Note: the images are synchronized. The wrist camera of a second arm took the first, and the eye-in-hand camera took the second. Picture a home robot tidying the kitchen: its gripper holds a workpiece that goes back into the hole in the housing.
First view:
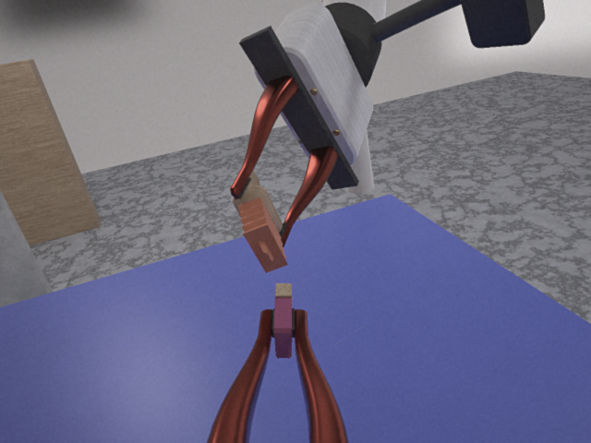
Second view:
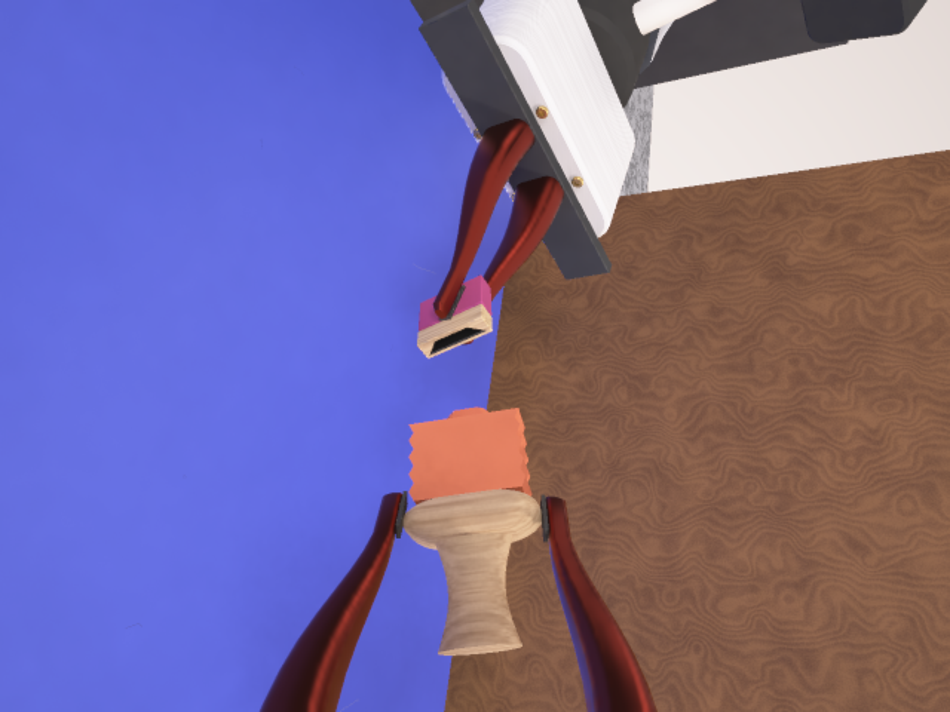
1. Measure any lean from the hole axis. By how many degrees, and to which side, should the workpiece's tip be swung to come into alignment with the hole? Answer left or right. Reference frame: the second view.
3 degrees, right
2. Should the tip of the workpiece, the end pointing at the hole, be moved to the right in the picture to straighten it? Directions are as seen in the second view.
Yes
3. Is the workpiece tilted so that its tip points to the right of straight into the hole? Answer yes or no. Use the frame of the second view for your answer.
no
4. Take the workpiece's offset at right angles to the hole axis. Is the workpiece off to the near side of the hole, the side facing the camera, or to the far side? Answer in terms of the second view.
far
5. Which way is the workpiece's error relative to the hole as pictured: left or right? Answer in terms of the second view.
Right
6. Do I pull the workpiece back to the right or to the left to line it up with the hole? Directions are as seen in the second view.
left
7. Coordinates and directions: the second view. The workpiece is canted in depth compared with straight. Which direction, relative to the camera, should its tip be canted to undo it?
Away from the camera
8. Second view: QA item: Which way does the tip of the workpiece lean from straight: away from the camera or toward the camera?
The tip leans 12° toward the camera.
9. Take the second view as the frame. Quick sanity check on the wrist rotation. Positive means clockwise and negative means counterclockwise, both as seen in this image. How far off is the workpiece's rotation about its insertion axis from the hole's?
17°
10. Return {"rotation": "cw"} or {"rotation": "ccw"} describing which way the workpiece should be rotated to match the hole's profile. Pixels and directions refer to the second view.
{"rotation": "ccw"}
